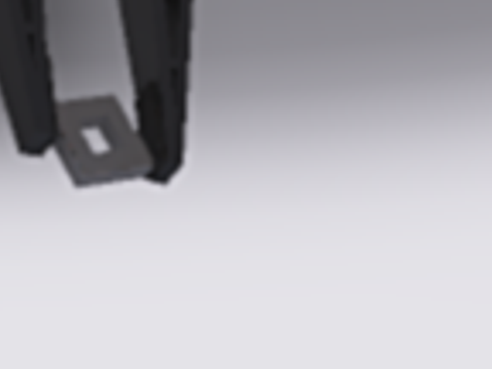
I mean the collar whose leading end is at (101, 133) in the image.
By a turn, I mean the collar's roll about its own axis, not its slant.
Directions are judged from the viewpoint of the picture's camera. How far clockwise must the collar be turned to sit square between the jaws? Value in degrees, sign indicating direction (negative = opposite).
23
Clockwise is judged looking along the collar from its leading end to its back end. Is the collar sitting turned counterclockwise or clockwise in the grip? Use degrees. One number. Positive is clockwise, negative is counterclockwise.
-23
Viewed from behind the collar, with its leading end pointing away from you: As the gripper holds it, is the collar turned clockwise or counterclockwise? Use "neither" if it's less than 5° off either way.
Clockwise
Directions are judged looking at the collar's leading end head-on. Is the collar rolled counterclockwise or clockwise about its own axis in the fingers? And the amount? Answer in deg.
Counterclockwise, 23°
